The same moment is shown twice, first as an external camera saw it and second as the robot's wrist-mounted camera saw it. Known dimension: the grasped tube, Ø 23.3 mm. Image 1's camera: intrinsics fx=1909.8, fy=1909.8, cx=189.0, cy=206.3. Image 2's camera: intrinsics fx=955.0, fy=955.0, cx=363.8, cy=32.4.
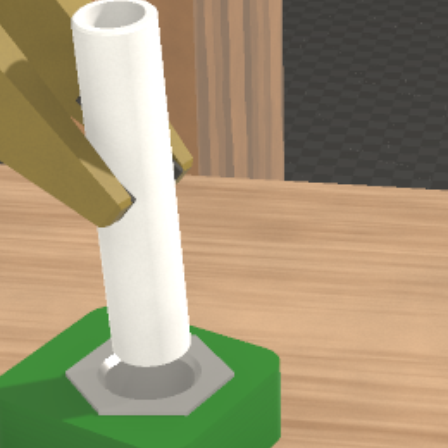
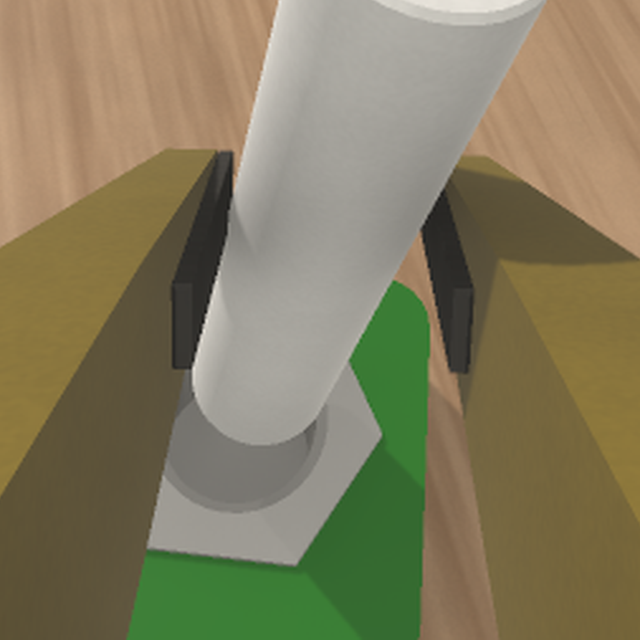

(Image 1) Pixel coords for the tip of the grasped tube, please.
(151, 343)

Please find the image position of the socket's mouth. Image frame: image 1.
(149, 372)

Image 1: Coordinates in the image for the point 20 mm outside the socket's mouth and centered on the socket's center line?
(146, 314)

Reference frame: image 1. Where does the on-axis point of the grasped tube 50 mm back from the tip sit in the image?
(135, 198)

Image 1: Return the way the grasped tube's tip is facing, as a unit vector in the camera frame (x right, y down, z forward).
[0.08, 0.86, 0.51]

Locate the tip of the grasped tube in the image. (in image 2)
(261, 373)

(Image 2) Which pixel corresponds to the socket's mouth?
(239, 416)

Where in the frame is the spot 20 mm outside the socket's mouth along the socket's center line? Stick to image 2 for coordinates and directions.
(243, 373)

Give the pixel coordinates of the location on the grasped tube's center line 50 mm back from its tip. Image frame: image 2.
(315, 233)

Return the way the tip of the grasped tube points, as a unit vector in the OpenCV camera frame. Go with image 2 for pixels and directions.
[-0.22, 0.63, 0.74]

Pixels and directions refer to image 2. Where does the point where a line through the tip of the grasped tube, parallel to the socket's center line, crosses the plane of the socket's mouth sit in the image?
(258, 400)

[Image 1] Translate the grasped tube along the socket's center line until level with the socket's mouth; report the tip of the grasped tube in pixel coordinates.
(153, 379)

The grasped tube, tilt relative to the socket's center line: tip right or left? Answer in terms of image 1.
Right

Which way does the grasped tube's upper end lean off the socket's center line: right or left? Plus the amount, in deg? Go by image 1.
Left, 3 degrees

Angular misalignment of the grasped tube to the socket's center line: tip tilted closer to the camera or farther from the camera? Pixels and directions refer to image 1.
Farther

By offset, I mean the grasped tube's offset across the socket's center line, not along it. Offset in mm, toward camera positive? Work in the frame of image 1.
4 mm

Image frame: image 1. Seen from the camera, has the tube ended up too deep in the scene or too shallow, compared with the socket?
Too shallow
